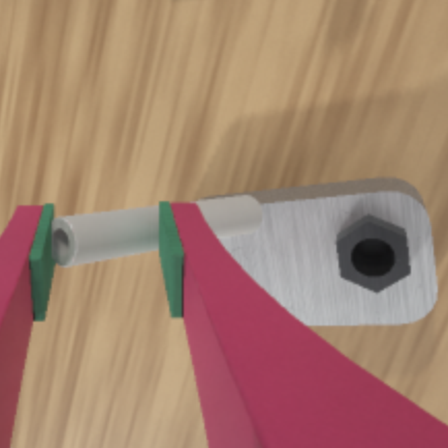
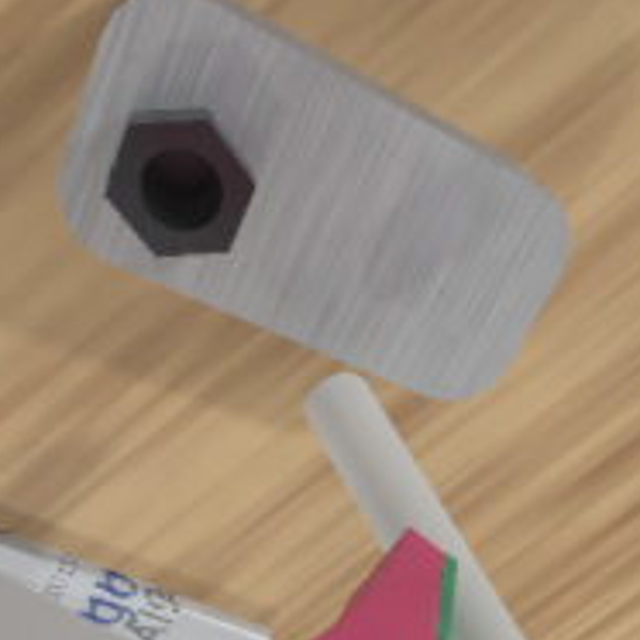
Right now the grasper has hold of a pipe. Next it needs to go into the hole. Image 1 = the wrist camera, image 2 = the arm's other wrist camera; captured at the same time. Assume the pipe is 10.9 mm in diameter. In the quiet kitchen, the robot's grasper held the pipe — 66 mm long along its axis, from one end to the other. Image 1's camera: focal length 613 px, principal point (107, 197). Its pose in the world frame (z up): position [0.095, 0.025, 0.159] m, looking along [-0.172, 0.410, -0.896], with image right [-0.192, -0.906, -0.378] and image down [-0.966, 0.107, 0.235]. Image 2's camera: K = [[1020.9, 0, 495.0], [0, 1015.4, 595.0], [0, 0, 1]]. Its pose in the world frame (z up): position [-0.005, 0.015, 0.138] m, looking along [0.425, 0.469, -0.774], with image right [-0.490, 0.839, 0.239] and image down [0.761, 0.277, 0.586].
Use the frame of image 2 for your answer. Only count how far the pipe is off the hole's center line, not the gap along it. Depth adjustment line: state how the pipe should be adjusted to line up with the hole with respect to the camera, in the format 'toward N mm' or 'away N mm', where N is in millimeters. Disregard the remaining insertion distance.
toward 31.7 mm
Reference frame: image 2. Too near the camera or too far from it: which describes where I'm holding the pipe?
Too far from it.
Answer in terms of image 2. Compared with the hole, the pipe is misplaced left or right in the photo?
Right
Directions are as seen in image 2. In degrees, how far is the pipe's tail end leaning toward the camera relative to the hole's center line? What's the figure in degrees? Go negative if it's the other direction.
-24
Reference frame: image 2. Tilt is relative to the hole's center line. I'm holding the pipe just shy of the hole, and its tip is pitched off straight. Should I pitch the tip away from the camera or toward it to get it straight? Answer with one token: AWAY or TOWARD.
AWAY
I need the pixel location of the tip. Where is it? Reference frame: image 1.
(246, 214)
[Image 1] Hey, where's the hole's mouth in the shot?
(372, 257)
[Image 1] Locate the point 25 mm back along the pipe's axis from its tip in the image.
(187, 223)
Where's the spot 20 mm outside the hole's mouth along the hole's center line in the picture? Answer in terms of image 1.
(373, 283)
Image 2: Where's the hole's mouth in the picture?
(181, 190)
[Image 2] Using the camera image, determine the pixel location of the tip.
(335, 399)
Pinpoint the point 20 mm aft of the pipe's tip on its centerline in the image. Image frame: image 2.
(390, 491)
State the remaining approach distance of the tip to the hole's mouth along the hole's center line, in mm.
7.6 mm
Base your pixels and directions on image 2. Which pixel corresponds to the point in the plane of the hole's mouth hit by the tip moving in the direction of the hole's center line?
(330, 379)
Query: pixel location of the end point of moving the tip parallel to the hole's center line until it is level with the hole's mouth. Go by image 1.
(250, 207)
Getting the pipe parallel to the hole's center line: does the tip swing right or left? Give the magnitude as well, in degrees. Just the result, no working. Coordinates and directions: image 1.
left, 28 deg
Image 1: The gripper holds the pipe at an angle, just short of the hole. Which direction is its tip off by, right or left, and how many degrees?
Right, 28 degrees
